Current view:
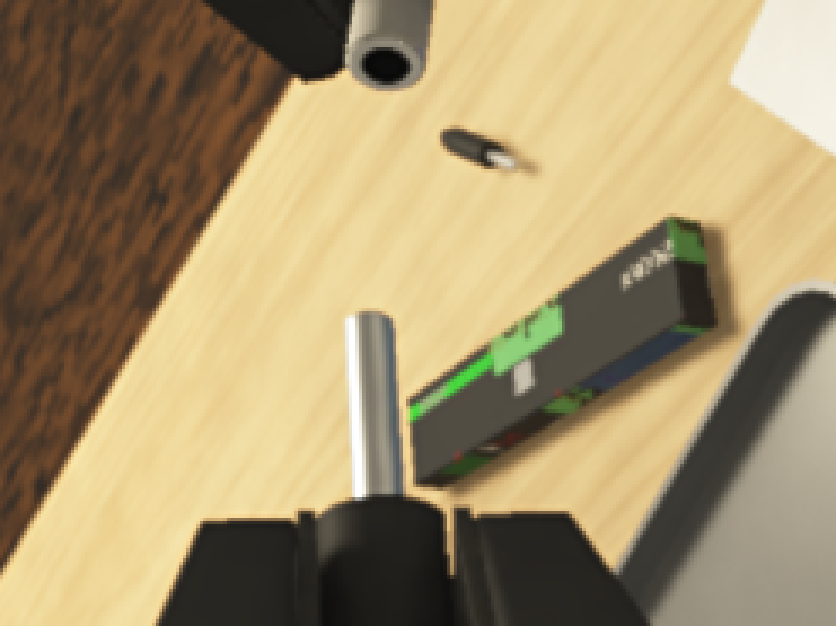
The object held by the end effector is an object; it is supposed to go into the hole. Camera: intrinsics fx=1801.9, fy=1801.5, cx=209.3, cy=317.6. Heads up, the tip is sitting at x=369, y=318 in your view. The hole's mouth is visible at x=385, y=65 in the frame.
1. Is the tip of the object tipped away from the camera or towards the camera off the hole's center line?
towards
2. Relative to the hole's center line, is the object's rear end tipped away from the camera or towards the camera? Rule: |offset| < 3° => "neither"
away
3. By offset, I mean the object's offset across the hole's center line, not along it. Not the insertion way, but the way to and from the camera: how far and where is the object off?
5.5 mm too far from the camera
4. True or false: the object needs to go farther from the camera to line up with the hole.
False
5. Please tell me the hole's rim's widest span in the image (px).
51 px
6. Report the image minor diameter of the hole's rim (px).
37 px
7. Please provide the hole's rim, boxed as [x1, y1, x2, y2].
[360, 46, 410, 83]
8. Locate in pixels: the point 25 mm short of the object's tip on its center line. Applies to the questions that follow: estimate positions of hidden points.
x=385, y=609
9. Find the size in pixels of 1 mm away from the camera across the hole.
8.5
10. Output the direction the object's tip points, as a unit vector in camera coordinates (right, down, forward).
[0.00, -0.86, 0.52]
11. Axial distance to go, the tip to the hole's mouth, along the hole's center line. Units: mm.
23.7 mm
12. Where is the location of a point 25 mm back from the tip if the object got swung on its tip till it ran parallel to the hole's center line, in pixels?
x=332, y=585
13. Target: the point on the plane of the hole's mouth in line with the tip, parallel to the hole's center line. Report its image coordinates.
x=398, y=112
